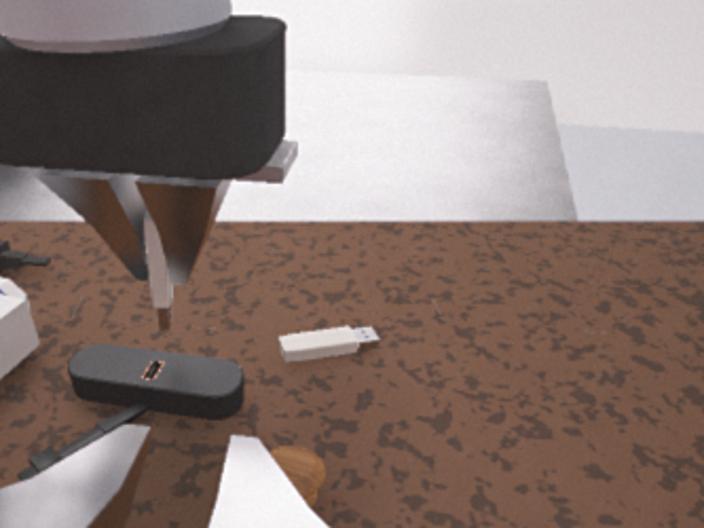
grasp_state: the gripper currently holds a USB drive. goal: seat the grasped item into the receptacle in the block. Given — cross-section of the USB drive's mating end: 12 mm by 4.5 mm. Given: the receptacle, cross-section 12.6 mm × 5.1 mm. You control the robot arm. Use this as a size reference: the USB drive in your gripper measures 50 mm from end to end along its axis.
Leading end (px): (166, 323)
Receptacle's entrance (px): (153, 369)
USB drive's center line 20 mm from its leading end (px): (162, 283)
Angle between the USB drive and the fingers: 4.7 deg
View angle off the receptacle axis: 52.7 deg
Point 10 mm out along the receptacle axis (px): (150, 352)
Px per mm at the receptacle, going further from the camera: 1.3
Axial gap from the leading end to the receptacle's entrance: 20.4 mm
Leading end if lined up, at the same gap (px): (146, 333)
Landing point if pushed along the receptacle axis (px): (171, 360)
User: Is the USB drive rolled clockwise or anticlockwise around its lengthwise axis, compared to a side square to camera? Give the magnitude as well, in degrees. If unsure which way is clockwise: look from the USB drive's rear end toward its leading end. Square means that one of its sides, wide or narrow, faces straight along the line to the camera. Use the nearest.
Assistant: Unclear from this view: somewhere between 34.0 deg clockwise and 2.0 deg clockwise. A closer look or another angle would help.
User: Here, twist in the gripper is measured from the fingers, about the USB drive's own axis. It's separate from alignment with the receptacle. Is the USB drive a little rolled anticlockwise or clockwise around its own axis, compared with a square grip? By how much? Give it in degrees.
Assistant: Can't tell exactly from this view: somewhere between 5.0 deg anticlockwise and 36.0 deg anticlockwise. A closer look or another angle would help.
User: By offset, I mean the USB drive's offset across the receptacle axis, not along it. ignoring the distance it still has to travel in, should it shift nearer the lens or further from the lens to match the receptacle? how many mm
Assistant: nearer the lens, 5.4 mm
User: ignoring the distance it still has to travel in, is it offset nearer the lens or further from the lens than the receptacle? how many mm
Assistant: further from the lens, 5.4 mm
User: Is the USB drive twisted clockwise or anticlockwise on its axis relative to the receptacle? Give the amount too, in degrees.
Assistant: Can't tell exactly from this view: probably between 2.0 deg clockwise and 30.0 deg anticlockwise. A closer look or another angle would help.
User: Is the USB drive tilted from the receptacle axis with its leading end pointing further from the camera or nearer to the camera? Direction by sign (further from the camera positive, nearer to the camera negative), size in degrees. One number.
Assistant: -0.2
